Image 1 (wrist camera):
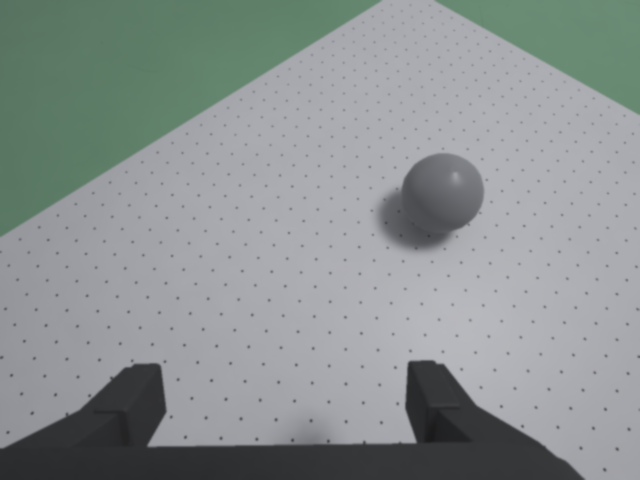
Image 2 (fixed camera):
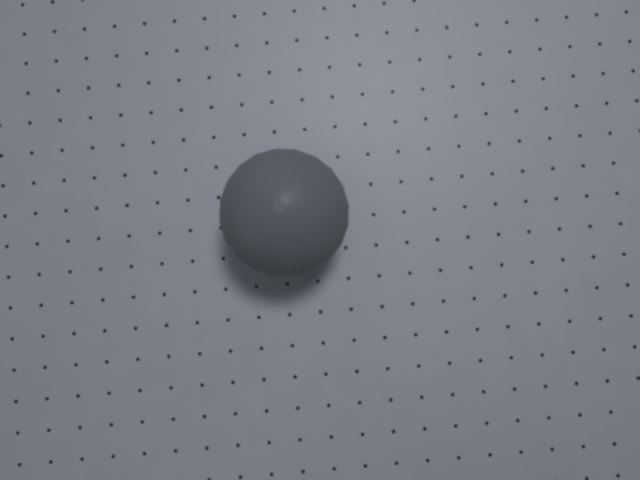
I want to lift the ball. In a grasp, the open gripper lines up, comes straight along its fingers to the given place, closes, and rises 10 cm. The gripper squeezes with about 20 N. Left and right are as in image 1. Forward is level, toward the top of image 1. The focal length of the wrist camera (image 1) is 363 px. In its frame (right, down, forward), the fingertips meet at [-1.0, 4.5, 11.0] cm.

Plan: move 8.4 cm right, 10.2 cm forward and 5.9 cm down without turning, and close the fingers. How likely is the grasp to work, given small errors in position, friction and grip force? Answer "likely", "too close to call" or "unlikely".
likely

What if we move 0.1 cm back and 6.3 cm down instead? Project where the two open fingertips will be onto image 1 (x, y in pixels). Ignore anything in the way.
[216, 400] and [376, 398]

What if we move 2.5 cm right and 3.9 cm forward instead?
[258, 267] and [466, 265]
